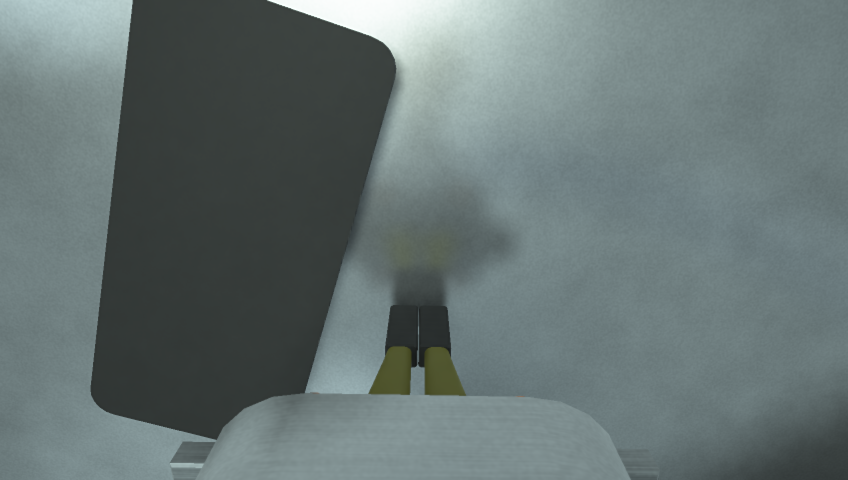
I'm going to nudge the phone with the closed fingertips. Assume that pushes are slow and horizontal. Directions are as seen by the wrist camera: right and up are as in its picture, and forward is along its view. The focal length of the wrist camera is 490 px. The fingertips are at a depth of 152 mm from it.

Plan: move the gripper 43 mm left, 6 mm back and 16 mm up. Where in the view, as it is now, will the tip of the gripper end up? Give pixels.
(275, 263)

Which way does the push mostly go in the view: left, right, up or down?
left

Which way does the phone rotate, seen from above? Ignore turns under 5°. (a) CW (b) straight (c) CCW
b

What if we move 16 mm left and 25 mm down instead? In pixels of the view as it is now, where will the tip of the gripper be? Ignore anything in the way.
(367, 397)
